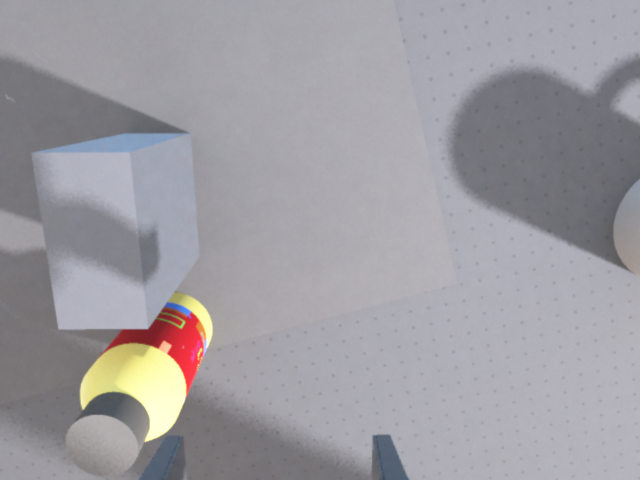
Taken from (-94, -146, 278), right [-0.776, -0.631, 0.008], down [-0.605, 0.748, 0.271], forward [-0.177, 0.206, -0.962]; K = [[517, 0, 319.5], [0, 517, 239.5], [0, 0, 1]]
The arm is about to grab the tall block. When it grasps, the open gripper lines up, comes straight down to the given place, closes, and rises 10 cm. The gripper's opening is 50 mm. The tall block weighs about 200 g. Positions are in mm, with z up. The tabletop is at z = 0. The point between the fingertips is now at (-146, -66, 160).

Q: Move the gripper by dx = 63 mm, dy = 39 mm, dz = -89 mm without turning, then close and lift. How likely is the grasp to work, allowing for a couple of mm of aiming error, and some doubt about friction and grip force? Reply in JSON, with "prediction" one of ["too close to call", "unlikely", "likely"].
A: {"prediction": "likely"}

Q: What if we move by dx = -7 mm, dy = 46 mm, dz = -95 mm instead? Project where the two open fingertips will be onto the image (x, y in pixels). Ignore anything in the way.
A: (189, 393) and (297, 393)
